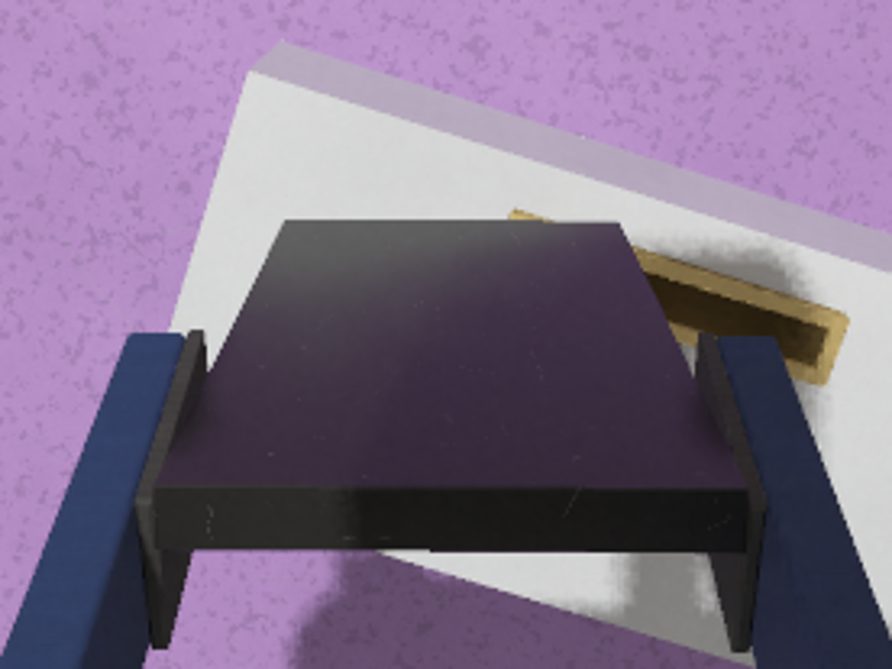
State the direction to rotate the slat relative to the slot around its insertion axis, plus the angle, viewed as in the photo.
clockwise, 18°

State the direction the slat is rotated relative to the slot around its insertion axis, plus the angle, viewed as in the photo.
counterclockwise, 18°

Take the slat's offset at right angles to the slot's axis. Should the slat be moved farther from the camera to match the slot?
Yes

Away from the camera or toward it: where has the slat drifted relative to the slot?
Toward it

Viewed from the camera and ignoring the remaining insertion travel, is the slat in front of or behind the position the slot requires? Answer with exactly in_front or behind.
in_front

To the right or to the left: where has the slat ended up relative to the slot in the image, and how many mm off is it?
To the left, 31.7 mm

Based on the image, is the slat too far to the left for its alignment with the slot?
Yes
